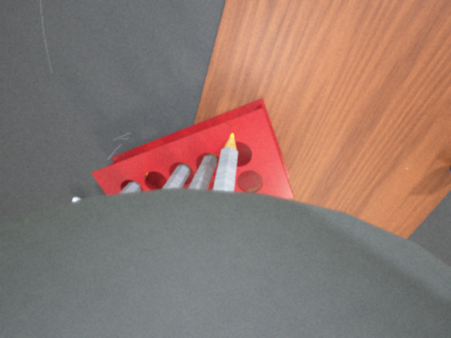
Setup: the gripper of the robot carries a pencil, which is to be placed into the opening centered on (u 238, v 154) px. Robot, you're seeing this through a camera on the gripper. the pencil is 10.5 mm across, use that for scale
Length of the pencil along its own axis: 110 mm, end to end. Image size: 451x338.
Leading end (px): [232, 134]
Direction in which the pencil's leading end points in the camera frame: [0.10, -0.58, 0.81]
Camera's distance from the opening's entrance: 16.6 cm
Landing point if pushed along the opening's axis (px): [233, 132]
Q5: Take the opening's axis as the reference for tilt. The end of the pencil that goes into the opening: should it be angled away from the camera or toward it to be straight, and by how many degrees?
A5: Away from the camera, 9°
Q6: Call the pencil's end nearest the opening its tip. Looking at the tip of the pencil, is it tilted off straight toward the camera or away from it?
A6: Toward
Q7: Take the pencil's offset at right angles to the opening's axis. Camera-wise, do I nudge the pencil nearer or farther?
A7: farther
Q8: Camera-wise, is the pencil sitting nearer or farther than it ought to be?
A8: nearer
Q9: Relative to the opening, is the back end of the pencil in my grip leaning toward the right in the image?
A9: Yes
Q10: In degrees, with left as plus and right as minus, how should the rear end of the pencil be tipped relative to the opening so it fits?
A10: +4°
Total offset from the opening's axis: 15.9 mm
